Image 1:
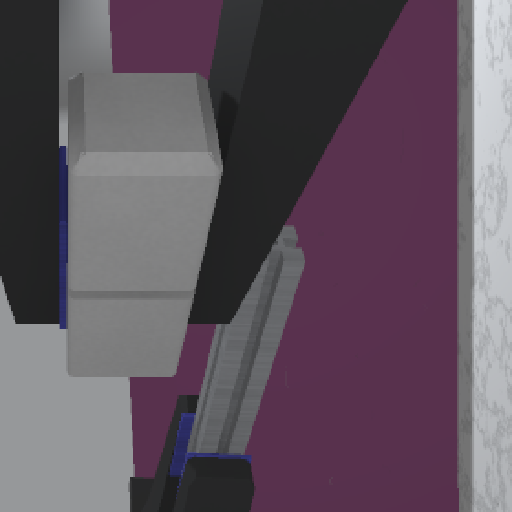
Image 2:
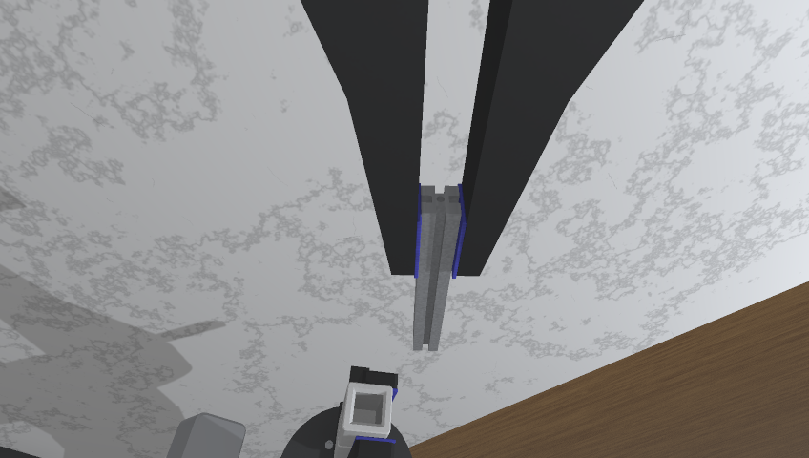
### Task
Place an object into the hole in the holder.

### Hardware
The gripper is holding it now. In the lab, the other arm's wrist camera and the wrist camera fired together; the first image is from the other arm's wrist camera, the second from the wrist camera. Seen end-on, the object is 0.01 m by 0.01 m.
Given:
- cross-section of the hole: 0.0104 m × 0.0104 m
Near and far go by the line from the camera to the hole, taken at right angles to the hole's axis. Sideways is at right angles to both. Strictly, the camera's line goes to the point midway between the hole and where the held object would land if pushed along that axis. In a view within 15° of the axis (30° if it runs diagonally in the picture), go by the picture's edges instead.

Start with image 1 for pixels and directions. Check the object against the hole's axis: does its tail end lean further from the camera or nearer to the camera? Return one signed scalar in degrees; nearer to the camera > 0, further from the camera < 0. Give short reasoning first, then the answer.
Tip at (271, 241)
50 mm back along its center line: (224, 415)
If it were straight, that would be at (225, 380)
The difference has a component of 35.8 px nearer to the camera
At about 3.83 px/mm, that's 35.8 / 3.83 = 9.3 mm
Its tail end leans asin(9.3 / 50) = 11° that way, so its tip points further from the camera
Final answer: 11

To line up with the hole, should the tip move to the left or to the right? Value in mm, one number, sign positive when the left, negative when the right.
21.4

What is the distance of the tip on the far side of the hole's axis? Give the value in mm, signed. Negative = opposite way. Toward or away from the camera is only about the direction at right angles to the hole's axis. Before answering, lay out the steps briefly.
Image 1: tip at (271, 241), hole at (119, 331)
Image 2: tip at (425, 339), hole at (368, 406)
Let g be the gap along the axis, d the offset away from image 1's camera, and s the offset to the right in image 1
s ≈ 21.4 mm
In image 1 it looks -19.1 mm out along the axis: 0.55 g - 0.82 d + 0.13 s = -19.1
In image 2 it looks 32.1 mm out along the axis: 0.32 g + 0.52 d + 0.79 s = 32.1
Solving: g = 2.0 mm, d = 28.0 mm
Final answer: 28.0
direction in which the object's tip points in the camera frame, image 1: [0.03, -0.74, -0.67]
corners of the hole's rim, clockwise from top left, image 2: (356, 390), (383, 393), (381, 423), (352, 420)
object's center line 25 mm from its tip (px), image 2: (428, 309)
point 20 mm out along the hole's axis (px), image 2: (376, 386)
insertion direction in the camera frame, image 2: [-0.20, 0.65, 0.73]
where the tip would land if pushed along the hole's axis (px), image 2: (423, 341)
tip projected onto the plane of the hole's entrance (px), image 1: (274, 234)
